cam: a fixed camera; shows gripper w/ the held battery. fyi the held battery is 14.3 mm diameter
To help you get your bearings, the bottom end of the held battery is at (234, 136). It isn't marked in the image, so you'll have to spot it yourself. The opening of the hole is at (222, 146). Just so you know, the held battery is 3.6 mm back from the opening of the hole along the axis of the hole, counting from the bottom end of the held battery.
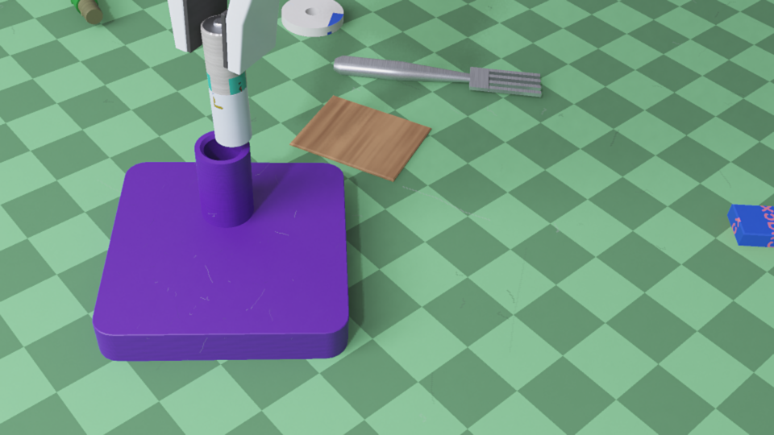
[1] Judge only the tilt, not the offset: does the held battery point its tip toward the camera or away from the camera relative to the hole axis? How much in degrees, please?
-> toward, 2 degrees
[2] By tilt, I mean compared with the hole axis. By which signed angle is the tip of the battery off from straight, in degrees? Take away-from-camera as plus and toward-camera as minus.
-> -2°
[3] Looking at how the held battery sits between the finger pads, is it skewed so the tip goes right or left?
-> right
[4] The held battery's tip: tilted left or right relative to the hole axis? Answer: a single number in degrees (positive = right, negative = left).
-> +2
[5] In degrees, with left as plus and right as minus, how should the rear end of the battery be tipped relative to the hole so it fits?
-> -2°
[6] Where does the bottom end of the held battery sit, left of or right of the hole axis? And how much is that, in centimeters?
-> right, 0.49 cm
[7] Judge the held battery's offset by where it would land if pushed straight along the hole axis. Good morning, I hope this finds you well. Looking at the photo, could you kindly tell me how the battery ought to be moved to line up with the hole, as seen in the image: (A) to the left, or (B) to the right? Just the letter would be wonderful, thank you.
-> A
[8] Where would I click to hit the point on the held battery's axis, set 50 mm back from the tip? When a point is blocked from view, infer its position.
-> (220, 24)
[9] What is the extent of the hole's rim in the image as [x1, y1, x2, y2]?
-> [203, 134, 241, 158]
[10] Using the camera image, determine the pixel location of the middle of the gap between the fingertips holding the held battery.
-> (226, 46)
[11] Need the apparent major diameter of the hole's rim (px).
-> 38 px
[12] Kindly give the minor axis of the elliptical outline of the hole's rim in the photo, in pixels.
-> 24 px
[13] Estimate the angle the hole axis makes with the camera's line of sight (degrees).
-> 51 degrees
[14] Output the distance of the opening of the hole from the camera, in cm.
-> 36.1 cm
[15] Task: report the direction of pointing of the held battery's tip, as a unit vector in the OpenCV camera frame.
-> [-0.02, 0.74, 0.68]
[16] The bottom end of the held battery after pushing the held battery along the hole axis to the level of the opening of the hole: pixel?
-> (234, 143)
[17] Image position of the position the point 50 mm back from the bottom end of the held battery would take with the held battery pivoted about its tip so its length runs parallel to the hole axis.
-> (225, 25)
